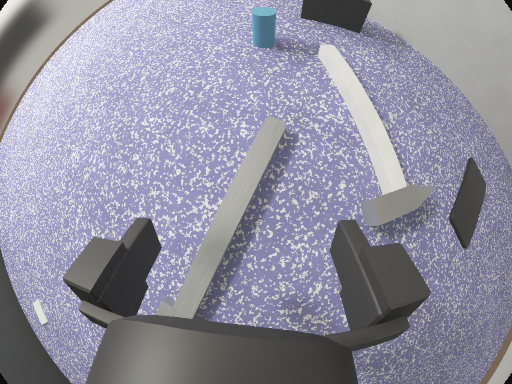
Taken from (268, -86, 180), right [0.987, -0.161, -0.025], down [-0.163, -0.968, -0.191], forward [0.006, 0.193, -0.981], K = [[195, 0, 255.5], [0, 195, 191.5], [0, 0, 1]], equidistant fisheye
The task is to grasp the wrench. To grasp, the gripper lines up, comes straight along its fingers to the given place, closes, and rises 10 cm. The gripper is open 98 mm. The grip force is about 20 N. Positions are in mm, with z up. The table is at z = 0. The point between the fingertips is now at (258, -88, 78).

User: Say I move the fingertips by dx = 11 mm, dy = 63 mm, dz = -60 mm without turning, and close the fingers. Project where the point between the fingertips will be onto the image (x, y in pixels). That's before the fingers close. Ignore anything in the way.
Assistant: (250, 160)

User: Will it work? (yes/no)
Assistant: no

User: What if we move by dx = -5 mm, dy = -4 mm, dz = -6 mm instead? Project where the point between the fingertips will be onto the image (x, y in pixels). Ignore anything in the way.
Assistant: (234, 245)

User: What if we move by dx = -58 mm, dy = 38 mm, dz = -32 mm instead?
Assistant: (163, 195)
